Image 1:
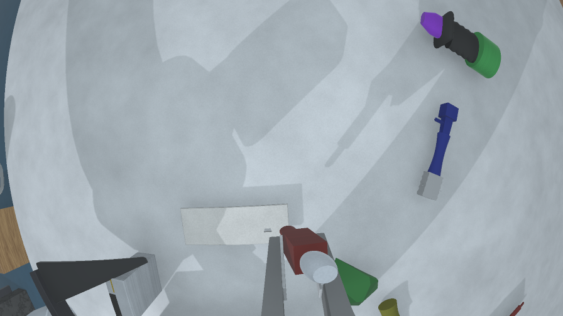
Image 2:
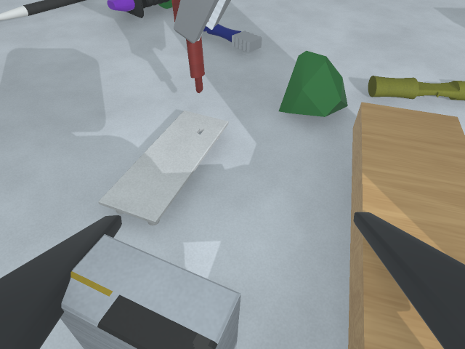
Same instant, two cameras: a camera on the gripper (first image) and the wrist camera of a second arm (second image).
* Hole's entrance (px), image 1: x=267, y=230
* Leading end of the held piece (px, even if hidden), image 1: x=285, y=228
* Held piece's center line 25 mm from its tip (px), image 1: x=292, y=237
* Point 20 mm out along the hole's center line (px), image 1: x=266, y=240
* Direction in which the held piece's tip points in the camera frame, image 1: [-0.13, 0.11, 0.99]
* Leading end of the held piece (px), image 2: x=199, y=92
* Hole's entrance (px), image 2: x=200, y=131
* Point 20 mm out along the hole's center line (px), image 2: x=198, y=96
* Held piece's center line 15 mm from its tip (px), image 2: x=196, y=62
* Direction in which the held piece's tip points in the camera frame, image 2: [0.05, 0.83, 0.56]
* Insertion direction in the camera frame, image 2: [-0.02, 0.73, 0.69]
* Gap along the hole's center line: 15.0 mm
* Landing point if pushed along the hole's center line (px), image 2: x=200, y=116
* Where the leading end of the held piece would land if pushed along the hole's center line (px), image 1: x=284, y=221

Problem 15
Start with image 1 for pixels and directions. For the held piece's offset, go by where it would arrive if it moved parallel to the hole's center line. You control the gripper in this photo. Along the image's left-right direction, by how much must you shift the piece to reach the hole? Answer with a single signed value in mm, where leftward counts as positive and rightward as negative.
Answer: +11.1 mm

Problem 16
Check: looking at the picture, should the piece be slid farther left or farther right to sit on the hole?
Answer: Farther left

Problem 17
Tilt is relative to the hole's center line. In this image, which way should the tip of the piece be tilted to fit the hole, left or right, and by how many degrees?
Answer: Right, 6 degrees

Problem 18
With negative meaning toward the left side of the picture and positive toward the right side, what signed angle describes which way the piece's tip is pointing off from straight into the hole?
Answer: -6°

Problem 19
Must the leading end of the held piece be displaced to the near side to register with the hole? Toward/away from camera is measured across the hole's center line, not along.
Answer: No

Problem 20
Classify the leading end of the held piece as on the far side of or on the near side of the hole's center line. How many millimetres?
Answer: Near side, 6.5 mm

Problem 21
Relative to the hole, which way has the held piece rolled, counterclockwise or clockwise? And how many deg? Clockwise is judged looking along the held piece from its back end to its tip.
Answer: Hard to tell from this view: somewhere between 9° clockwise and 24° counterclockwise. A closer look or another angle would help.

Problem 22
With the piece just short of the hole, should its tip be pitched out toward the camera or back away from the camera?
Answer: Out toward the camera
